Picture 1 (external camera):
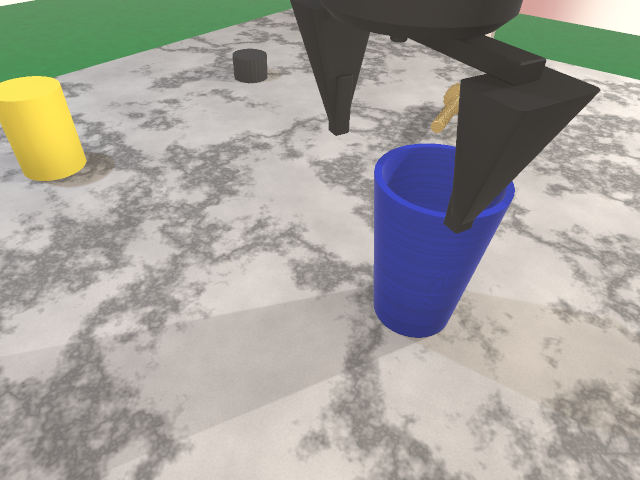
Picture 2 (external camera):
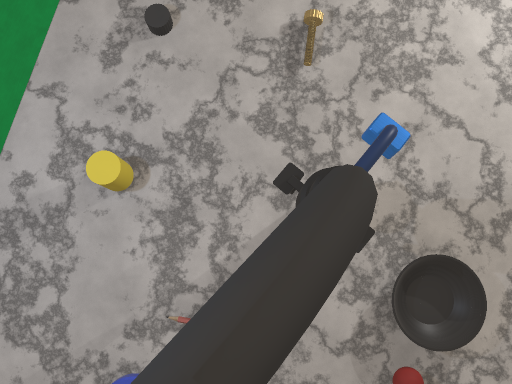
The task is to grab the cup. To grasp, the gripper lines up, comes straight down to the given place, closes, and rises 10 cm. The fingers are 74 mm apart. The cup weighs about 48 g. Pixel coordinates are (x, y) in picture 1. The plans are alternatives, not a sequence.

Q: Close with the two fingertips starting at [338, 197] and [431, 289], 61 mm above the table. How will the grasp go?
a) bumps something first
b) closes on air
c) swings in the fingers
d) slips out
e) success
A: d

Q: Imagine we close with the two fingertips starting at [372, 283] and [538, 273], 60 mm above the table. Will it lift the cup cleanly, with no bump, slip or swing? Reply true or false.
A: false

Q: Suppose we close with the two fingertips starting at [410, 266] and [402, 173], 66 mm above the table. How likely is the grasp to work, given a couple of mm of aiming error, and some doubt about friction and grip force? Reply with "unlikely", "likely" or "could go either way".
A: likely

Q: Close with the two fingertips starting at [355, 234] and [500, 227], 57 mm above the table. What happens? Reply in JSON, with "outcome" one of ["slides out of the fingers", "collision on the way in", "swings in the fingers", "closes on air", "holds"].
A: {"outcome": "holds"}

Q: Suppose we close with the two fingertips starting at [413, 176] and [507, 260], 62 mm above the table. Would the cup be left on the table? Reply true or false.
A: false

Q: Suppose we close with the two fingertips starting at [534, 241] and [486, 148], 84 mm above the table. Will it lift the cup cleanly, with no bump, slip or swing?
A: No

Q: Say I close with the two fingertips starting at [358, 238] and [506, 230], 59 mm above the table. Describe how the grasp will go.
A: It's held firmly, and lifts cleanly.

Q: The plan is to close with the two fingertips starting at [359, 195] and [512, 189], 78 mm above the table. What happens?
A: It's held firmly, and lifts cleanly.
